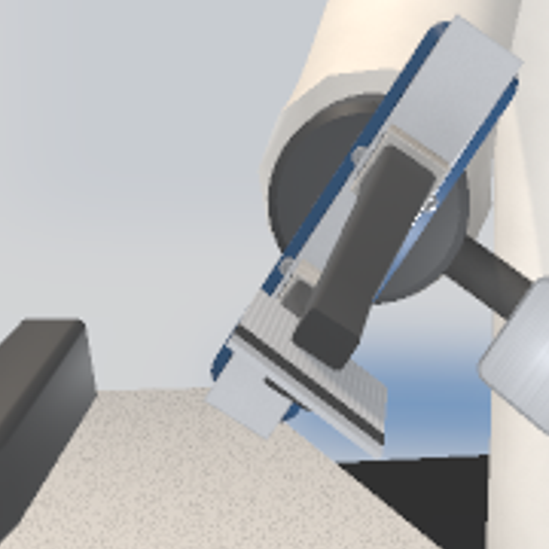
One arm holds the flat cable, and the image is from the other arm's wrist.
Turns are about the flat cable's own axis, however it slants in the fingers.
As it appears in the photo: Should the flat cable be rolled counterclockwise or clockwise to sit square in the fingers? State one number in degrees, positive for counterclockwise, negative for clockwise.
5
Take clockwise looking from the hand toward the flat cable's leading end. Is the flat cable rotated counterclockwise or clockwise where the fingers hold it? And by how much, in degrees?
Counterclockwise, 5°
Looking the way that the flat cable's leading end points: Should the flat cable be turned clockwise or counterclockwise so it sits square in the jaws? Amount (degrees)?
Clockwise, 5°
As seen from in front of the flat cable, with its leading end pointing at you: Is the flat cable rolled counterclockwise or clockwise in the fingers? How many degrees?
Clockwise, 5°
